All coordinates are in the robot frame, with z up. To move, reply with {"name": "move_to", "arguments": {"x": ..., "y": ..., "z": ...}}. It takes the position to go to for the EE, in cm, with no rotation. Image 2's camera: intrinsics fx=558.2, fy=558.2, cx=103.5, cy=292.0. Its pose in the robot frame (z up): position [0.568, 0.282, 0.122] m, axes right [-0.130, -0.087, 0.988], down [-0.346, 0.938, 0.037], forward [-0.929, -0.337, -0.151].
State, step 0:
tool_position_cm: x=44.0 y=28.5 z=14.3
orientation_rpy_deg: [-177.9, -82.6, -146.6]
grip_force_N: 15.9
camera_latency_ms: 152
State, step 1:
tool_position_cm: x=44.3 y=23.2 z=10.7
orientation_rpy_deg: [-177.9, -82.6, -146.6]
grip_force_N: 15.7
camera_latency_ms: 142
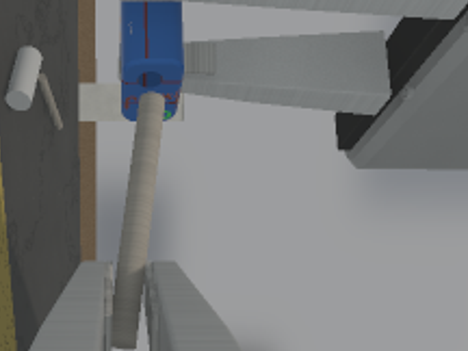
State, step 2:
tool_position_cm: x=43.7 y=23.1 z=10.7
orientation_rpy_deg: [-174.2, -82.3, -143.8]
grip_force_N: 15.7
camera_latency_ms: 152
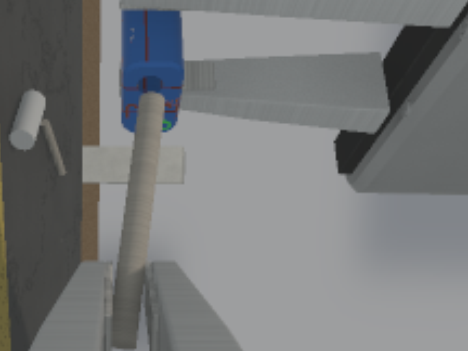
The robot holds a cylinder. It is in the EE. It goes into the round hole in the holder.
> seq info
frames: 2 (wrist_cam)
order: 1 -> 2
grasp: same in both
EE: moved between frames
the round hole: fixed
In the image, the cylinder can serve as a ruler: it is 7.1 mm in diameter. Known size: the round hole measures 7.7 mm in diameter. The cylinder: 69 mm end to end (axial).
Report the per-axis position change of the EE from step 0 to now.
x=-0.3 y=-5.4 z=-3.6

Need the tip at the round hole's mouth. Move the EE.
{"name": "move_to", "arguments": {"x": 43.0, "y": 22.0, "z": 10.5}}

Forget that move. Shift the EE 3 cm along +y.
{"name": "move_to", "arguments": {"x": 43.7, "y": 26.1, "z": 10.7}}
